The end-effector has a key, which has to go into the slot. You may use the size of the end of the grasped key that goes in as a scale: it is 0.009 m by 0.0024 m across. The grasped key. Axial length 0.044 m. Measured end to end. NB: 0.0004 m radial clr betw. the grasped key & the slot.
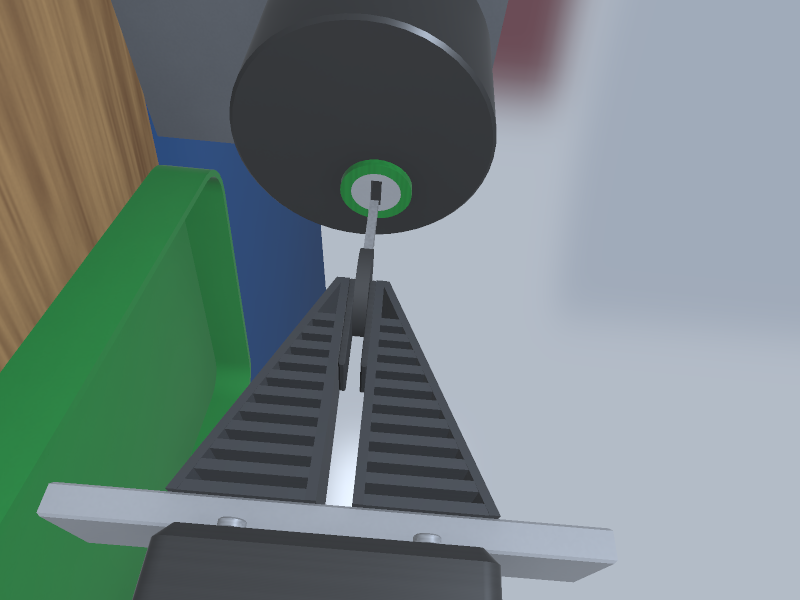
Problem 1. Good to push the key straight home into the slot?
Yes. It's lined up and straight, so push it straight in.
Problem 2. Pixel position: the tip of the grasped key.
(374, 204)
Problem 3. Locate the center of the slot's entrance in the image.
(375, 193)
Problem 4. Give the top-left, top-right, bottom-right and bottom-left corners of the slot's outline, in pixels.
(371, 180), (381, 181), (380, 205), (370, 204)
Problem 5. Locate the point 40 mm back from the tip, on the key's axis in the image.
(360, 316)
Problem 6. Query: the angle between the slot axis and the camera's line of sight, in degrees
44 degrees
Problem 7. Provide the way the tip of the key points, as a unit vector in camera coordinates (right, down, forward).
[0.07, -0.81, 0.58]
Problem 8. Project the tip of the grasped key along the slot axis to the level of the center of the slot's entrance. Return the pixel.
(375, 192)
